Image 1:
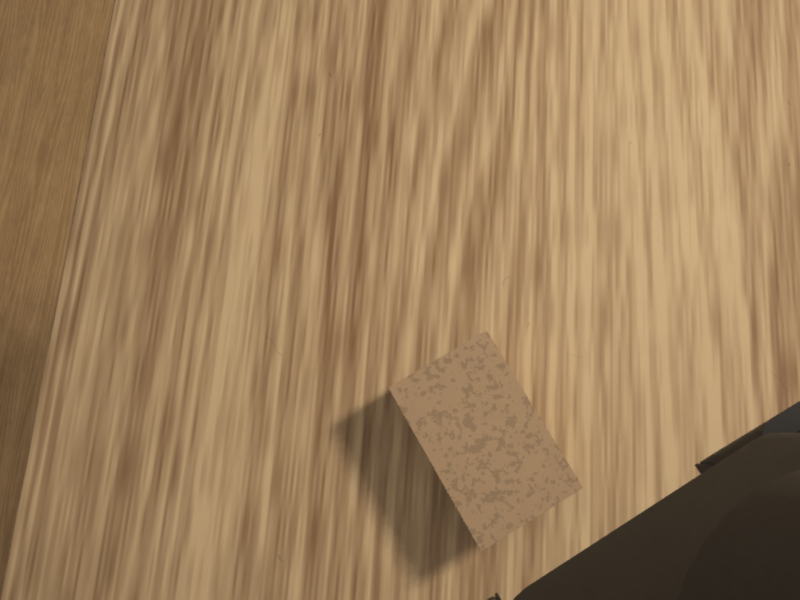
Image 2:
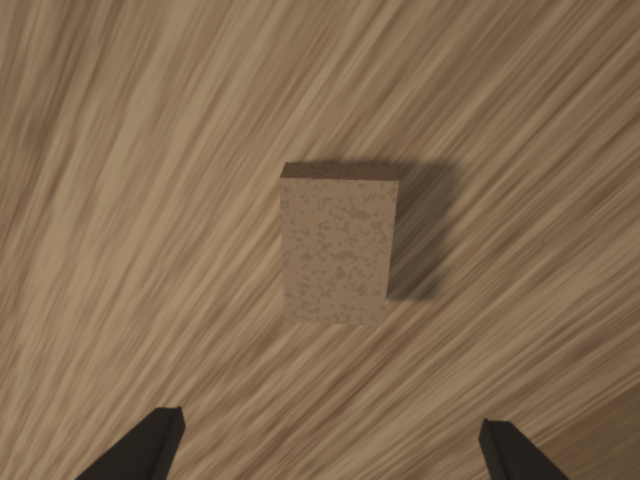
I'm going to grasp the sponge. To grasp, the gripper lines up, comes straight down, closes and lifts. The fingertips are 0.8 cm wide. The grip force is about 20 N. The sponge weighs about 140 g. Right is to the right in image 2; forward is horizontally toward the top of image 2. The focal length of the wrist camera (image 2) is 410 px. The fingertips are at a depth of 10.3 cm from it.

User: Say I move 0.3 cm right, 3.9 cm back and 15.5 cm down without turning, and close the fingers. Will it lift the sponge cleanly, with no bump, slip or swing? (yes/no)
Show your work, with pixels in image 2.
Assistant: Open fingertips: (280, 248) and (398, 251)
Their height above the table: 1.1 cm
Way in: clear.
The fingers overlap it by 1.7 cm from their tips.
Width at the pads: 6.2 cm
Once gripped, the pads press on it head-on.
Weight: about 140 g
Center of mass: (336, 247), 0.4 cm horizontally from the middle of where it's gripped
The pads can hold that.
Answer: yes

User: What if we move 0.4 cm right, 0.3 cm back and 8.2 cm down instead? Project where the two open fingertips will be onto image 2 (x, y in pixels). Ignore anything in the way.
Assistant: (258, 260) and (430, 264)

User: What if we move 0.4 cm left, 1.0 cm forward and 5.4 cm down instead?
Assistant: (220, 269) and (428, 274)

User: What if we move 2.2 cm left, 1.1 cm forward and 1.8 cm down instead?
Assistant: (122, 331) and (387, 339)

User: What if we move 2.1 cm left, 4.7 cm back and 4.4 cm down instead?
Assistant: (188, 401) and (372, 409)

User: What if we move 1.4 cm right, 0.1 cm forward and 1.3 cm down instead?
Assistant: (250, 375) and (520, 385)
